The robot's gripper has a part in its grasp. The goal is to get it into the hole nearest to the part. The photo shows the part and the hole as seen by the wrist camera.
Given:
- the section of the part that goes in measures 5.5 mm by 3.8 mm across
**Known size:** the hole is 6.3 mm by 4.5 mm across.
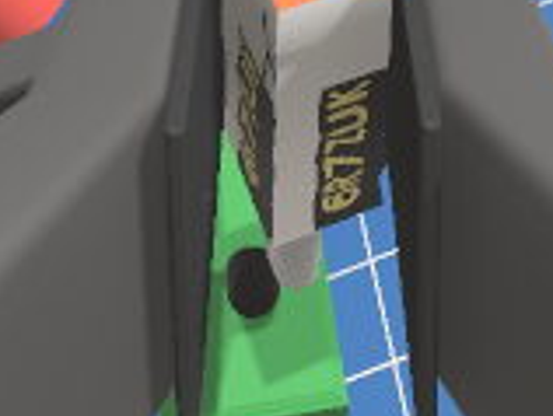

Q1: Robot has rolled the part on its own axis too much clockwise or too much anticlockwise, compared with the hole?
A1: anticlockwise

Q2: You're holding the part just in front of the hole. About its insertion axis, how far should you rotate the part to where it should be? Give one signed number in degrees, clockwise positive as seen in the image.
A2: +14°

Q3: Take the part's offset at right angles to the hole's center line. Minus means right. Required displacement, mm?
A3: 3 mm

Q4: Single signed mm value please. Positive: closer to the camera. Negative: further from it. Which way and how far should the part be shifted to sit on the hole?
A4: -1

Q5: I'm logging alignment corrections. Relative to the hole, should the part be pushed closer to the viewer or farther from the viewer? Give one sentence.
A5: It should be pushed farther from the viewer.

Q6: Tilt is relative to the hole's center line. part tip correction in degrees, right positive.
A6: 2
